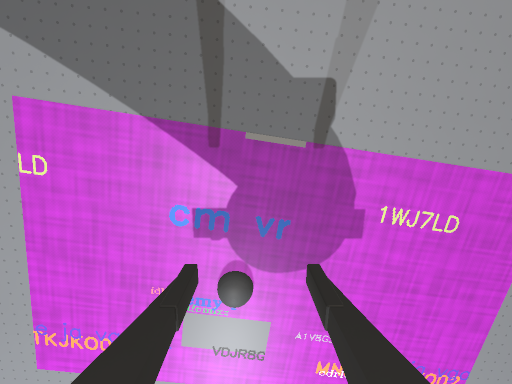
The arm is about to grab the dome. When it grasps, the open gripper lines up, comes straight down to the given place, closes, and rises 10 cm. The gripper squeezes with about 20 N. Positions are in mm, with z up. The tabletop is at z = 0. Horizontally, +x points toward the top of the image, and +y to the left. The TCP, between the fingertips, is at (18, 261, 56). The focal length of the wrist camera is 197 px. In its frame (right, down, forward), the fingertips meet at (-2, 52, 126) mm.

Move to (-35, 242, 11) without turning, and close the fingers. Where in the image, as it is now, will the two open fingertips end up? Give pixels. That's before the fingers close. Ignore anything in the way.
(236, 295) and (311, 295)

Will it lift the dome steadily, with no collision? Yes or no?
No

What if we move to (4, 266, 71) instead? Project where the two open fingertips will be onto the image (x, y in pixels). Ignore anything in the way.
(184, 310) and (303, 309)

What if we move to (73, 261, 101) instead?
(155, 211) and (346, 212)

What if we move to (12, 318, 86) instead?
(65, 322) and (206, 321)
